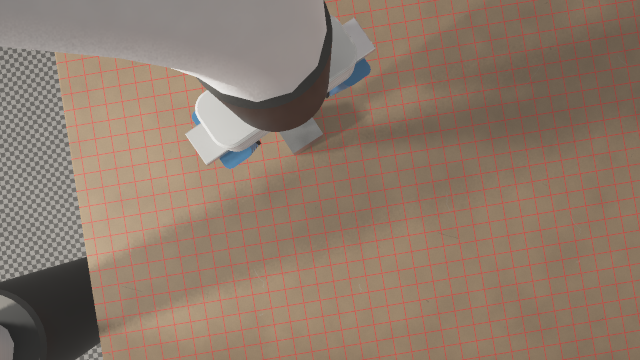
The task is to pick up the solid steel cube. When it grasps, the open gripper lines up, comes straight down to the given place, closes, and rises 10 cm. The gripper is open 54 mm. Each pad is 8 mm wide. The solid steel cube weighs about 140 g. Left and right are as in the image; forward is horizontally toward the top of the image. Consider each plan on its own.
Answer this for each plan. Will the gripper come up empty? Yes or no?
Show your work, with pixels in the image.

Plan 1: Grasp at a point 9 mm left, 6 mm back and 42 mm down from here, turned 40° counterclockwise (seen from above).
Open fingertips: (272, 166) and (291, 98)
Their height above the table: 8 mm
Way in: clear.
The fingers overlap it by 18 mm from their tips.
They only catch its edge, so the first finger pushes it aside.
Answer: Yes

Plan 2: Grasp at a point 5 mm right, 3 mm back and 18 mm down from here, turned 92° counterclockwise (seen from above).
Open fingertips: (277, 94) and (322, 154)
Their height above the table: 33 mm
Way in: clear.
Between the pads: nothing. They close 6 mm short of it.
Answer: Yes

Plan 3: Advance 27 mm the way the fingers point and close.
Open fingertips: (263, 142) and (323, 101)
Their height above the table: 23 mm
Way in: clear.
The fingers overlap it by 3 mm from their tips.
Width at the pads: 26 mm
Once gripped, the pads press on it head-on.
Weight: about 140 g
Center of mass: (299, 130), 7 mm horizontally from the middle of where it's gripped
The pads can hold that.
Answer: No

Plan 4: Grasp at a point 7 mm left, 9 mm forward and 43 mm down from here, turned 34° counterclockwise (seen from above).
Open fingertips: (272, 146) and (297, 80)
Their height above the table: 7 mm
Way in: clear.
The fingers overlap it by 19 mm from their tips.
They meet a corner or a slope.
That's too steep for friction to hold.
Answer: Yes

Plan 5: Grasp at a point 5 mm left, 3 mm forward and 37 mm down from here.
Open fingertips: (258, 139) and (316, 98)
Their height above the table: 13 mm
Way in: clear.
The fingers overlap it by 13 mm from their tips.
Width at the pads: 26 mm
Once gripped, the pads press on it head-on.
Weight: about 140 g
Center of mass: (299, 130), 12 mm horizontally from the middle of where it's gripped
The pads can hold that.
Answer: No

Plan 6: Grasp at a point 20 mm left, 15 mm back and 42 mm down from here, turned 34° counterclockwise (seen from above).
Open fingertips: (256, 176) and (281, 111)
Their height above the table: 8 mm
Way in: clear.
The fingers overlap it by 18 mm from their tips.
They only catch its edge, so the first finger pushes it aside.
Answer: Yes
